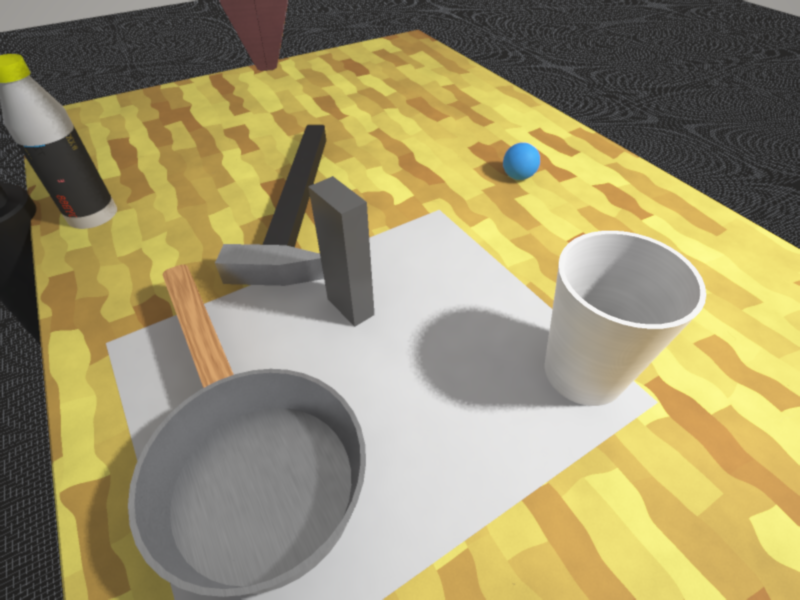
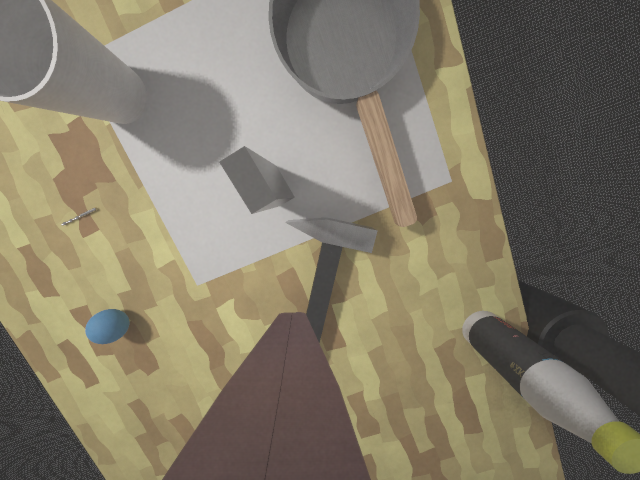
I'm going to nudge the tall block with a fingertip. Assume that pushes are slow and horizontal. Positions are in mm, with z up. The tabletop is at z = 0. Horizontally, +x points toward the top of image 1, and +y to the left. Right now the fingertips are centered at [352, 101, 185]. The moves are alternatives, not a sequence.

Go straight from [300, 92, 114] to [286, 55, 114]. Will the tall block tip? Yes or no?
Yes

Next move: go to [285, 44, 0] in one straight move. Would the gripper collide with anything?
Yes.
